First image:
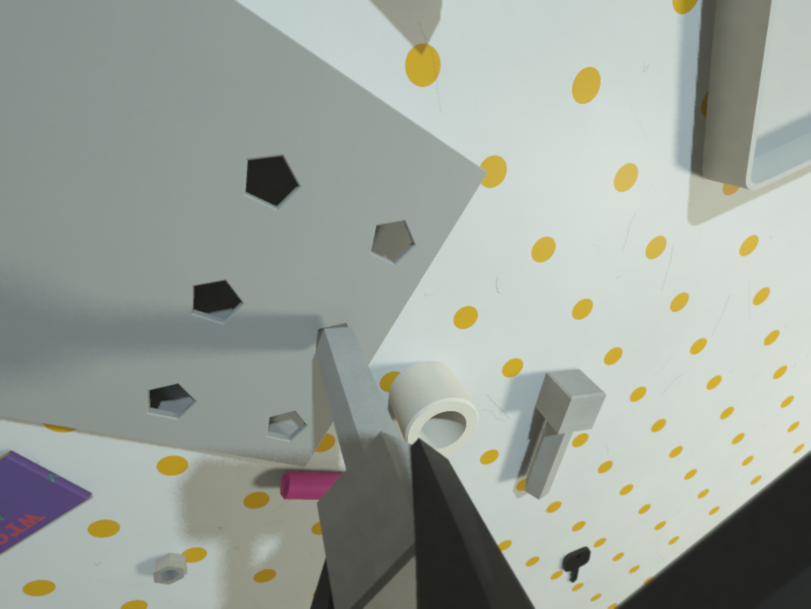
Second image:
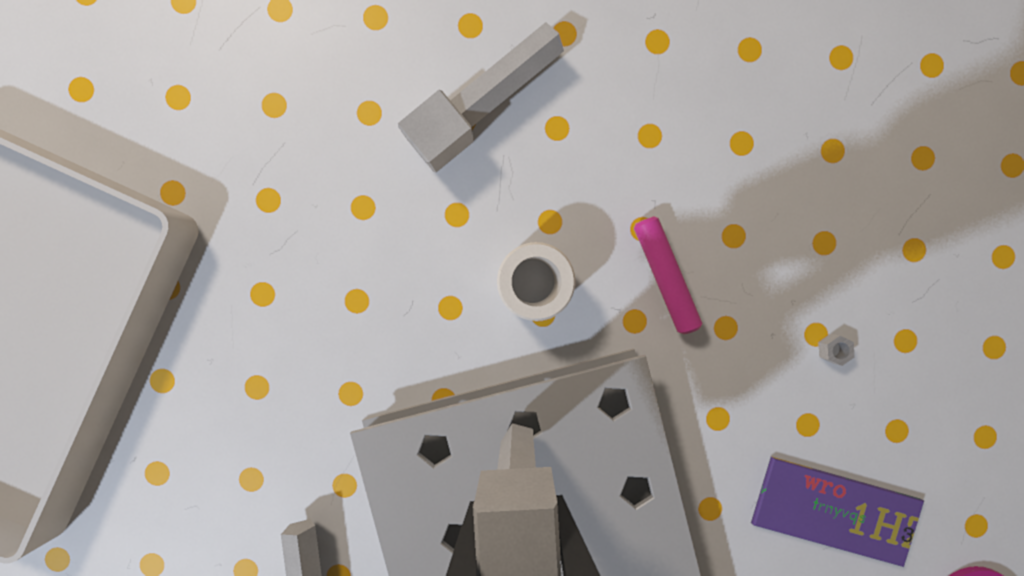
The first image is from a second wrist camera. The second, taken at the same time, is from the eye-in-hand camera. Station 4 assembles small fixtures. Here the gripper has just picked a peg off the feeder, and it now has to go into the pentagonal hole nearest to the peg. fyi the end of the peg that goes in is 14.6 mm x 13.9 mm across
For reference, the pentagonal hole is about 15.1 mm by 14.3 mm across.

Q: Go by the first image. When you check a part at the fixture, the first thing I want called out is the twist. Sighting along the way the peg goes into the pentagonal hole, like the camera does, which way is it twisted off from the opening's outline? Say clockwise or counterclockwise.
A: clockwise
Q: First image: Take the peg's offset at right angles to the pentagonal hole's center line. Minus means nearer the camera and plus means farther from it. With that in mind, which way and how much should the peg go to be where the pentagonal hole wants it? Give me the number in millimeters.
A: +4.5 mm
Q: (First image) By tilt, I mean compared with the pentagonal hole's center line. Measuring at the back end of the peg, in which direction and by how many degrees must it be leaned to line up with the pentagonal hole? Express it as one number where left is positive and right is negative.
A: +2.2°
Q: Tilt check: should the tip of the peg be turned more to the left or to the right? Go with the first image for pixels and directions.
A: right
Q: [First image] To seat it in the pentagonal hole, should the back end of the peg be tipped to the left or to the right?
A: left
